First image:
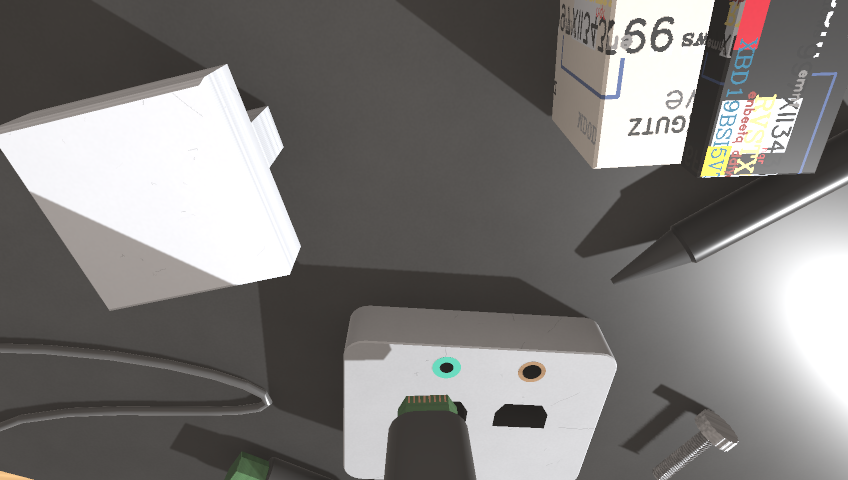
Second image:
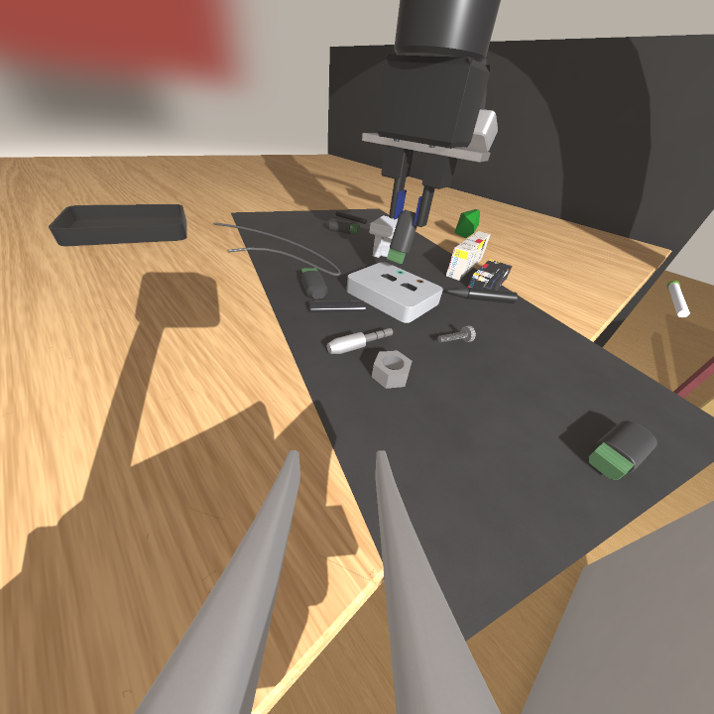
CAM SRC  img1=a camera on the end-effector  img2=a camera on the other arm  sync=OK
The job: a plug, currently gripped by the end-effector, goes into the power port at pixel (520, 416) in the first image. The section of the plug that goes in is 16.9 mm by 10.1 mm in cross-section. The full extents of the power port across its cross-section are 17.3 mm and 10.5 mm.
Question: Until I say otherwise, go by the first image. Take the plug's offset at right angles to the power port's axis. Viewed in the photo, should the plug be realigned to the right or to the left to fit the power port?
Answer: Right

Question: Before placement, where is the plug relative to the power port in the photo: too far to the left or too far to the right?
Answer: It's too far to the left.

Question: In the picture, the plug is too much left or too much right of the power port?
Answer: Too much left

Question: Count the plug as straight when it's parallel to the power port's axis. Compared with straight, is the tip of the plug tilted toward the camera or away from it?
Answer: The tip is tilted 16° away from the camera.

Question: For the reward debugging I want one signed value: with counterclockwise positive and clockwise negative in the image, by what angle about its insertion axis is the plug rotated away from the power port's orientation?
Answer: 6°

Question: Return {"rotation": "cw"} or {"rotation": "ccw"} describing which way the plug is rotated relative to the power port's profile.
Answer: {"rotation": "ccw"}

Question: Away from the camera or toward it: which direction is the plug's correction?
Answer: Away from the camera.

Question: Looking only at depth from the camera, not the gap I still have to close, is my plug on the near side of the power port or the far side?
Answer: It's on the near side.

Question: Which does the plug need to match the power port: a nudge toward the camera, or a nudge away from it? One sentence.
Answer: It needs a nudge away from the camera.

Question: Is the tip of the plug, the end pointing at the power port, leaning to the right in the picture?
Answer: No
